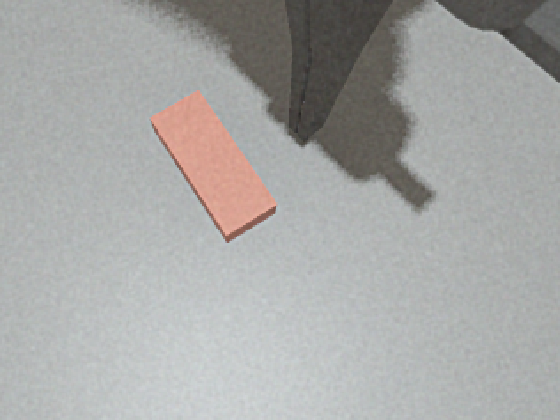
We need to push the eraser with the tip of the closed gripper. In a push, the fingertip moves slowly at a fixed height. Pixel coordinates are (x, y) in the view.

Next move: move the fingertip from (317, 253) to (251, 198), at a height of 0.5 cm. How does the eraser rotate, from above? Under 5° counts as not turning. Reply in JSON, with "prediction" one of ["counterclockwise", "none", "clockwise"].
{"prediction": "none"}
